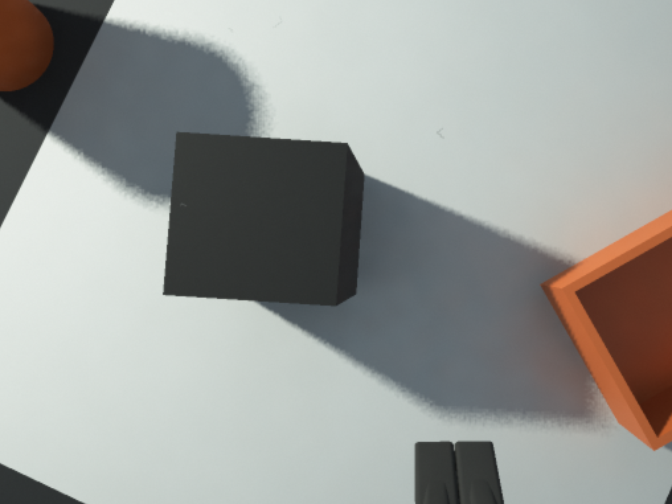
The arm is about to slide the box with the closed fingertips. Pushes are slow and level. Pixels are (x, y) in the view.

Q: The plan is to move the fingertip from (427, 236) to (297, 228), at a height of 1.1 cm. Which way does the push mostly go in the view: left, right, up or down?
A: left

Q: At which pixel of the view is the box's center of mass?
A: (279, 225)

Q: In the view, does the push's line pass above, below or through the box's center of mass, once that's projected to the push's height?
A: Through it

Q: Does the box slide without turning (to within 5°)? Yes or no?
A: Yes
